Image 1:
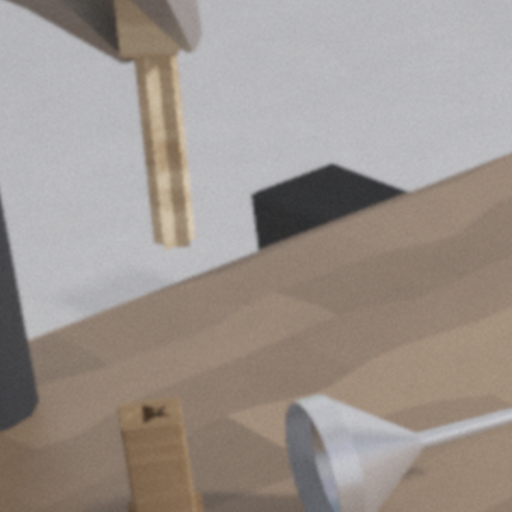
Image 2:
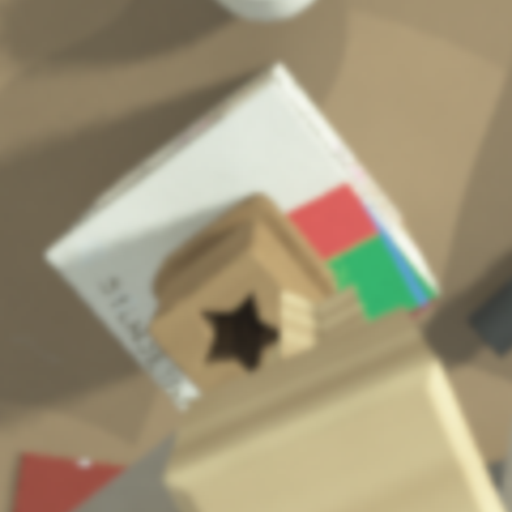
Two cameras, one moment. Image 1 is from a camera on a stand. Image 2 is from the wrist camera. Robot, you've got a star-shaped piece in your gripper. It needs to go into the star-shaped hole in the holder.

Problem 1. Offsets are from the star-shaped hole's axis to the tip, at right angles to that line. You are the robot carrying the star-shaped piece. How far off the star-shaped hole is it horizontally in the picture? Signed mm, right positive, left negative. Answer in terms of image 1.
+13 mm
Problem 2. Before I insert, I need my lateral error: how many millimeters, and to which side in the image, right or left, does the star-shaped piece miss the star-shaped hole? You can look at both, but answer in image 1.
13 mm, right
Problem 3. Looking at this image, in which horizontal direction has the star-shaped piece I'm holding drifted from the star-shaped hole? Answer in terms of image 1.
To the right.
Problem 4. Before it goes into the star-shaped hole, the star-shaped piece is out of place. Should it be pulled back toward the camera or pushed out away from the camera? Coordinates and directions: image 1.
Pulled back
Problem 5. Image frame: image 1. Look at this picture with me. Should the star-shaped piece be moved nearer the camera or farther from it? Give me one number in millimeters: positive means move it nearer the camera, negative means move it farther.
+2 mm
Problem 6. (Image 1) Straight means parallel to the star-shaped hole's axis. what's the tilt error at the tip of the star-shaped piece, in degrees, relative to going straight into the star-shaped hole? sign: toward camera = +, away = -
+2°
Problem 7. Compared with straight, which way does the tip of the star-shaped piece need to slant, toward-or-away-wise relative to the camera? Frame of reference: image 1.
Away from the camera
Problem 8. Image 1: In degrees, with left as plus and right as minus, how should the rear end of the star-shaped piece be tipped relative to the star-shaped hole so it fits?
+2°
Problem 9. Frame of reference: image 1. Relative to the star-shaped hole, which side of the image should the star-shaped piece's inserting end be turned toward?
Right
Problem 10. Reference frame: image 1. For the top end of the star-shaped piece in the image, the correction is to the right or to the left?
left
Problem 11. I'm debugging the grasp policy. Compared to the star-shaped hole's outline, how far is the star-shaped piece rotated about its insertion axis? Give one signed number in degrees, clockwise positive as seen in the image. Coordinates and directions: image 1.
15°
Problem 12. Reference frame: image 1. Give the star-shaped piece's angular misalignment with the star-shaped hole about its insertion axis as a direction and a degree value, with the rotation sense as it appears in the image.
clockwise 15 deg
